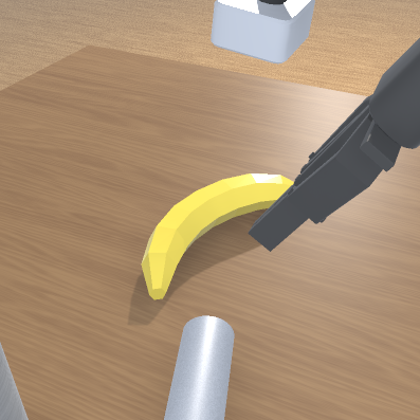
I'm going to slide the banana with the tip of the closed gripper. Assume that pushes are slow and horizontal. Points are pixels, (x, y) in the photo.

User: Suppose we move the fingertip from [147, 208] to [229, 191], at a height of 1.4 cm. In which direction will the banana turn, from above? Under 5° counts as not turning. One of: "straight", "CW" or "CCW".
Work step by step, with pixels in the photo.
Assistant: In the photo, it goes mostly right.
The center of mass is at [212, 215].
The push's line passes above the center of mass.
Pushing right, above the center of mass, turns it clockwise.
Answer: CW
